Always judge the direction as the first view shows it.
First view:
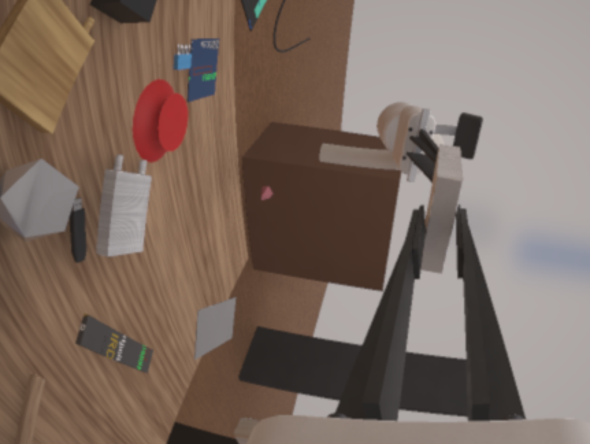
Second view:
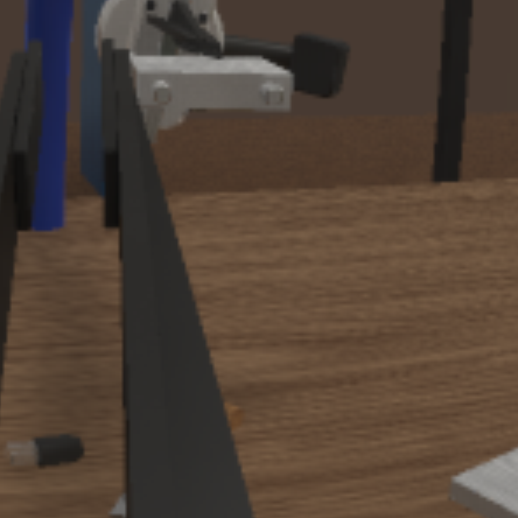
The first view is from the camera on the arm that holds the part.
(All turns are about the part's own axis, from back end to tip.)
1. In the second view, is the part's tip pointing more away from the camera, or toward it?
toward
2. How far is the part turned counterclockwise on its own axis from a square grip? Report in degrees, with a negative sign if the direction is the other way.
-12.5
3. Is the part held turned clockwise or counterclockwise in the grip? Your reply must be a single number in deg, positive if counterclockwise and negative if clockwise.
-12.5
